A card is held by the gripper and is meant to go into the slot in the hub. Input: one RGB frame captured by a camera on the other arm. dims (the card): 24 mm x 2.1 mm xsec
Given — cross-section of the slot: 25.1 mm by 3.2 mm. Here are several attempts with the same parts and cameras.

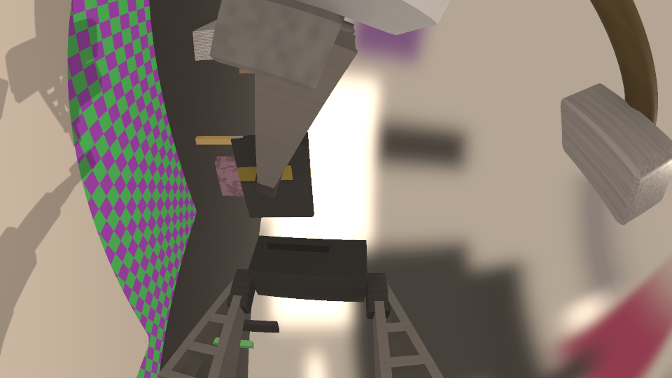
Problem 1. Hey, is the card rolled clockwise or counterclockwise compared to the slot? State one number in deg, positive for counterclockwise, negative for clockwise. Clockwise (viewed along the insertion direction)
5

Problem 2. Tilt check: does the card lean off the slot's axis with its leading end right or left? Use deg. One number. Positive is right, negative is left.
-1
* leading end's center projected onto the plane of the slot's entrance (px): (286, 237)
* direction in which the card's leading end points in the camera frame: [0.01, 0.81, 0.58]

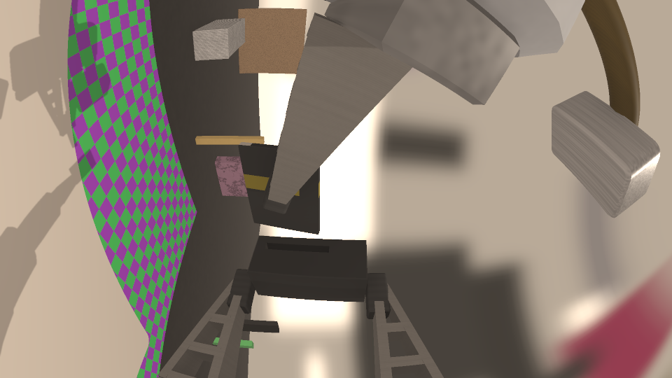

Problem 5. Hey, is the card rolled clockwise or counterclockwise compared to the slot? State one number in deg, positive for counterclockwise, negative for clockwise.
-7

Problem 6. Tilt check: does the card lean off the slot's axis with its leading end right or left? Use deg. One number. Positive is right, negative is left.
-3
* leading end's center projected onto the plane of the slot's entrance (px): (290, 248)
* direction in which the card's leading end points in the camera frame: [-0.04, 0.78, 0.62]

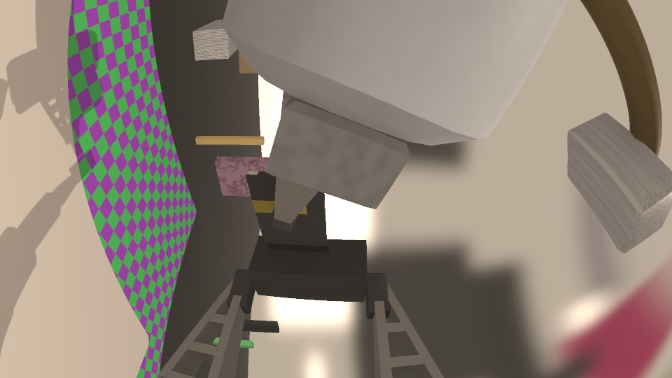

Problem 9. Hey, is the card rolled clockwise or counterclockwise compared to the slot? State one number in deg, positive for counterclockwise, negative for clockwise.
0

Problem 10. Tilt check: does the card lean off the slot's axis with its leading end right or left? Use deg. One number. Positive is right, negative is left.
0
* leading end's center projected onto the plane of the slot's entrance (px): (296, 246)
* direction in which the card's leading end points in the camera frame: [0.01, 0.78, 0.62]

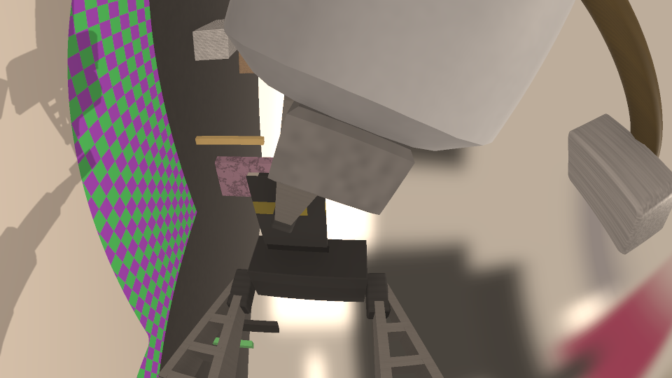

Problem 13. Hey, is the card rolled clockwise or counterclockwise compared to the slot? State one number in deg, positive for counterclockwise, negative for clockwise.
0

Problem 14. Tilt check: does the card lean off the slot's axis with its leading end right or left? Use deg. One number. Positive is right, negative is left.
0
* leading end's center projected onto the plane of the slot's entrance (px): (296, 247)
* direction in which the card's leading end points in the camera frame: [0.01, 0.78, 0.62]

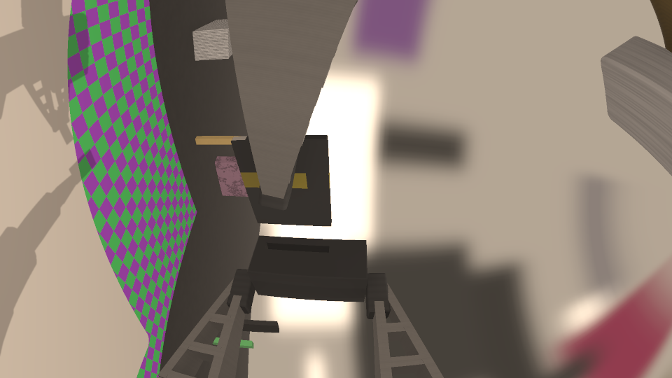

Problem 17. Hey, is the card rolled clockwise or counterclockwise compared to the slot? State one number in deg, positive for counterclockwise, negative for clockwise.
0

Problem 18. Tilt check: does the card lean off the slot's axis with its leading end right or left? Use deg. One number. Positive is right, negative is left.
2
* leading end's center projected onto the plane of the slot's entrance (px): (300, 258)
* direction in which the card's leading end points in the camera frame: [0.02, 0.72, 0.69]

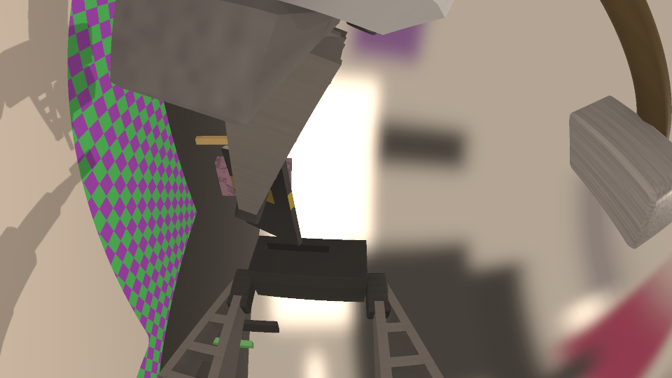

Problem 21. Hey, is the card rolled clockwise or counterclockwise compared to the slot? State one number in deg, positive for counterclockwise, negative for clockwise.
-25

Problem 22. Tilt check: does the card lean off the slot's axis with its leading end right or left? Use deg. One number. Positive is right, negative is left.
2
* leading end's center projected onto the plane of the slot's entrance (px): (278, 252)
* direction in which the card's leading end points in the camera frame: [0.05, 0.78, 0.62]

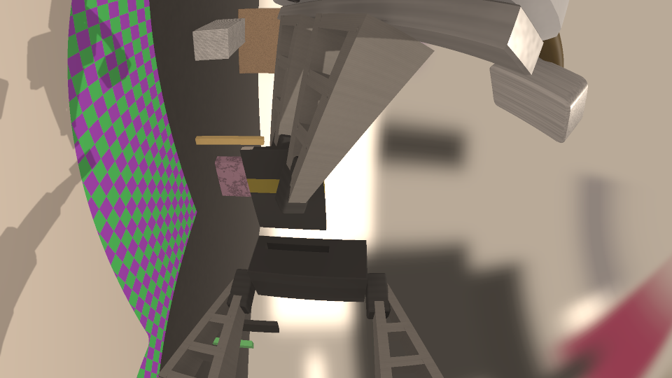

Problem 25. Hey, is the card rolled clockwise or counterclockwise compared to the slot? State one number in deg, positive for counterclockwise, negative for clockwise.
0

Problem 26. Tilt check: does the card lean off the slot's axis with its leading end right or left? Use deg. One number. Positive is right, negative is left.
0
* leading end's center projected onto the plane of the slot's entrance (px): (296, 247)
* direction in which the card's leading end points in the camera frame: [0.01, 0.78, 0.62]

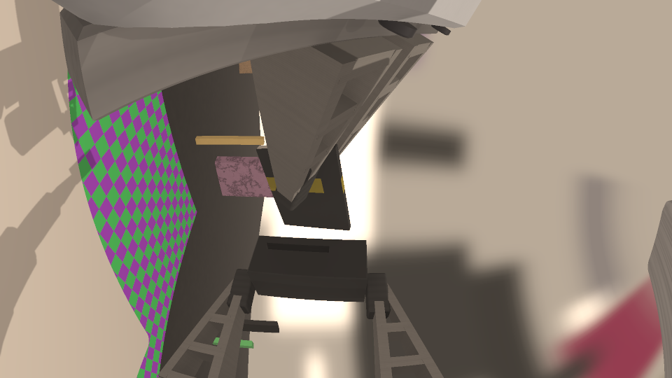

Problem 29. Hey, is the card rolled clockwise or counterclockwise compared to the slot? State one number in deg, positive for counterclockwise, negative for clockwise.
-11

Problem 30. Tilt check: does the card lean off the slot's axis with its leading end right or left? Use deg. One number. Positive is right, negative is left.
8
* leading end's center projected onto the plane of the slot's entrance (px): (318, 248)
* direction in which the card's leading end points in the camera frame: [0.15, 0.77, 0.63]
